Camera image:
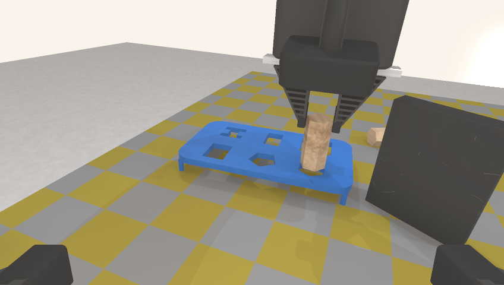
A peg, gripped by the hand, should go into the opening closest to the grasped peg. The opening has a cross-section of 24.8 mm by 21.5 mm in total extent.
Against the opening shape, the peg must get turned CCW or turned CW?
CW
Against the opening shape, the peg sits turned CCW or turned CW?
CCW
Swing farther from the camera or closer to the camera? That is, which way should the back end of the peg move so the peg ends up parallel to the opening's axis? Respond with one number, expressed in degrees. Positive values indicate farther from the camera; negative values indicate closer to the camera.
1
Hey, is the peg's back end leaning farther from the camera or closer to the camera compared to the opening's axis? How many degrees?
Closer, 1 degree
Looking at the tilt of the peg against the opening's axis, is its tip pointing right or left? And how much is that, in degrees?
0 degrees
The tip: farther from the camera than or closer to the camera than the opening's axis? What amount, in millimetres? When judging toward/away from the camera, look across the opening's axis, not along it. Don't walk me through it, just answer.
Farther, 0.1 mm
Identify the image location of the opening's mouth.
(311, 168)
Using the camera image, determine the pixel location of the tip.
(312, 165)
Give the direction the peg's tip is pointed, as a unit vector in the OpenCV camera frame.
[-0.04, 0.88, 0.48]
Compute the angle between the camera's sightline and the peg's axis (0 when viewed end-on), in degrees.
59 degrees
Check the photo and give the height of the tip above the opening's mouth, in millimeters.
3.8 mm
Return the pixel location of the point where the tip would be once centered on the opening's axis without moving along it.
(312, 165)
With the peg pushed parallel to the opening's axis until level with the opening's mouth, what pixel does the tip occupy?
(311, 168)
